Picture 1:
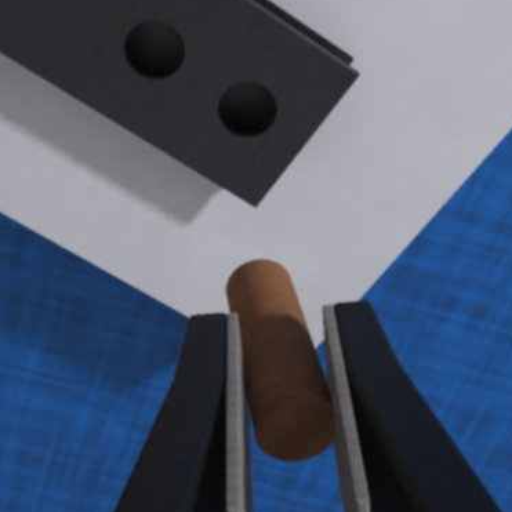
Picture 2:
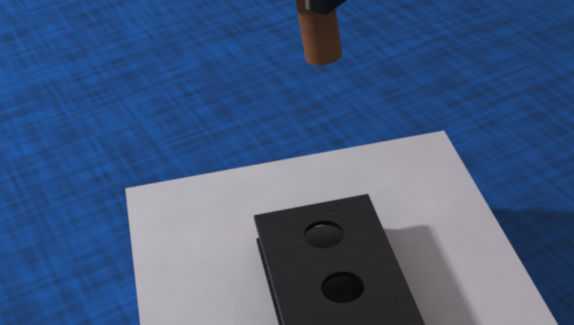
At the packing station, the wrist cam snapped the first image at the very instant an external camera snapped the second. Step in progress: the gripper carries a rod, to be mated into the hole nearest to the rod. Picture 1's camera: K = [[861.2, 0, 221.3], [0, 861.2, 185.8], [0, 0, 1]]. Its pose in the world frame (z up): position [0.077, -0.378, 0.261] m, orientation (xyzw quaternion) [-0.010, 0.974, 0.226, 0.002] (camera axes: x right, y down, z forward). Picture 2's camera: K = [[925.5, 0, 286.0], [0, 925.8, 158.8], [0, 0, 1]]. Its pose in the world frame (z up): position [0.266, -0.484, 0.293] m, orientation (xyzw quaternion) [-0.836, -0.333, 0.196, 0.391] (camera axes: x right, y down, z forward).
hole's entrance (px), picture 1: (247, 109)
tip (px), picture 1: (259, 288)
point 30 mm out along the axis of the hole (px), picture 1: (249, 154)
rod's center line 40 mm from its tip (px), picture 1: (296, 426)
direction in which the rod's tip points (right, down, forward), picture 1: [-0.10, -0.42, 0.90]
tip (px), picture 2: (323, 56)
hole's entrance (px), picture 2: (323, 234)
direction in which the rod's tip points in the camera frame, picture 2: [0.16, 0.81, 0.56]
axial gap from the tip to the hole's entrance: 80.6 mm
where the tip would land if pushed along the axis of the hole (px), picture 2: (332, 225)
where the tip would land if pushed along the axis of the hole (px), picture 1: (250, 129)
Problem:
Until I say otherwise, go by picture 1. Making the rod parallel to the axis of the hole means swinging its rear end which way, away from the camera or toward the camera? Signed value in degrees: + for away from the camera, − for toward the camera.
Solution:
1
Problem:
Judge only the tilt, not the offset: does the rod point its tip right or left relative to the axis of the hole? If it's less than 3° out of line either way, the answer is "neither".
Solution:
left
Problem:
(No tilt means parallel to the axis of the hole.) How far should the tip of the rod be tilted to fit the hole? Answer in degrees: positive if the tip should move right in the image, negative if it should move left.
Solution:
+6°
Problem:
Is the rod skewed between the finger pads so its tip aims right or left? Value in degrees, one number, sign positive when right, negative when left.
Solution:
-6
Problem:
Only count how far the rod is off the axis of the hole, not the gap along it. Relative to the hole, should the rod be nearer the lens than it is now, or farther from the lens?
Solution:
Nearer
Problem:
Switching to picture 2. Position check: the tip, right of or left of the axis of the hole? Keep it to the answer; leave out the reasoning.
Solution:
right
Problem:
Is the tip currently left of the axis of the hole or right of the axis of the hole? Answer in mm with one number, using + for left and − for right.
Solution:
-3.5
